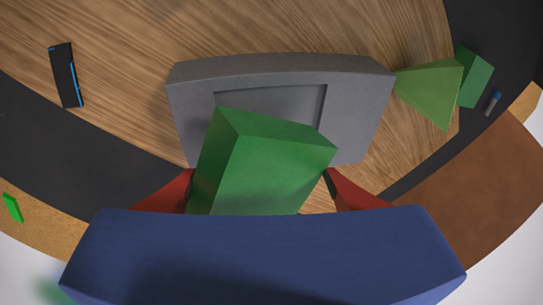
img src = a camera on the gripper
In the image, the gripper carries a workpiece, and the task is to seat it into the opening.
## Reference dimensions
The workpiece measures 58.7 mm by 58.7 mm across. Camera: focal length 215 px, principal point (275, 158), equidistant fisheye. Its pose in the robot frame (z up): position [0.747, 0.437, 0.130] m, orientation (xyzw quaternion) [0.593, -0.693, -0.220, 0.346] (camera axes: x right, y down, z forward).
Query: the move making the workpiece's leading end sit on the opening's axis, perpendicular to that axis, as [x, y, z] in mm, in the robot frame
[2.0, -16.7, 0.0]
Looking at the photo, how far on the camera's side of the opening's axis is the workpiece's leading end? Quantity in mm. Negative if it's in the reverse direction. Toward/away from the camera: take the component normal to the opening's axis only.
-1
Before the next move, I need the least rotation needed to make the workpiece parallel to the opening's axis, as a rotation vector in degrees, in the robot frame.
[-19, -2, 0]
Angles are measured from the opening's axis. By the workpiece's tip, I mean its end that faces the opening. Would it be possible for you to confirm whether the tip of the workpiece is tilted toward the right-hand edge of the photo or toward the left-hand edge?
It is tilted toward the left-hand edge.
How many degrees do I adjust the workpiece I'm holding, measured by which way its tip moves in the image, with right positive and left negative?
19°
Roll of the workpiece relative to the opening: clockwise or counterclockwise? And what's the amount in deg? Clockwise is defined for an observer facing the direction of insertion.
28° clockwise
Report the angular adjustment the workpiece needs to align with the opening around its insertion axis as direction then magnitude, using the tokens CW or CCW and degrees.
CCW 28
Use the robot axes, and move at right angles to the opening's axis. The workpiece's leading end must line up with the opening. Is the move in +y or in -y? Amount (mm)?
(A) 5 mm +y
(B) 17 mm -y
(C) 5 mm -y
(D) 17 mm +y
B
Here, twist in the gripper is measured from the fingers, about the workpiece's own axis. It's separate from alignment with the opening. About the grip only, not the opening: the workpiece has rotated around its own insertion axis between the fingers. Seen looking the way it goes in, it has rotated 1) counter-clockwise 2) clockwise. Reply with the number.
2
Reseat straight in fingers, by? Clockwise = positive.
-26°
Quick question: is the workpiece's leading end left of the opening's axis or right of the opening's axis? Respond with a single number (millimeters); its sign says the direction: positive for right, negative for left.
-17
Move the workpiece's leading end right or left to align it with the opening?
right
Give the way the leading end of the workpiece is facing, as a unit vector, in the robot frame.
[-0.04, 0.32, -0.95]
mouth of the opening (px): (271, 132)
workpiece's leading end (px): (249, 165)
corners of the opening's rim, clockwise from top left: (212, 91), (328, 84), (311, 160), (226, 172)
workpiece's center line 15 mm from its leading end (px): (262, 183)
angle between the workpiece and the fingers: 30°
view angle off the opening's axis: 41°
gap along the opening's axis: 21 mm
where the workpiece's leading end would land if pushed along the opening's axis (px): (244, 139)
